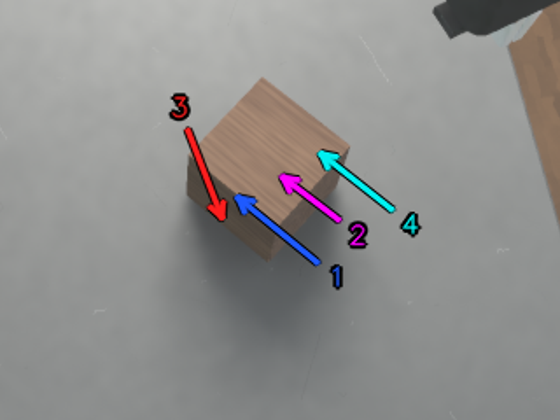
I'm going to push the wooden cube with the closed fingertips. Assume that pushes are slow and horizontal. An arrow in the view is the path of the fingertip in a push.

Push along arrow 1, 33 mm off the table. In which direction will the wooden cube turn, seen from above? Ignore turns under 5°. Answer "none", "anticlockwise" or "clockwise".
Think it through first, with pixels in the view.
The push goes from (317, 262) to (238, 197).
In the view, it goes mostly left.
The center of mass is at (265, 171).
The push's line passes below the center of mass.
Pushing left, below the center of mass, turns it clockwise.
Answer: clockwise
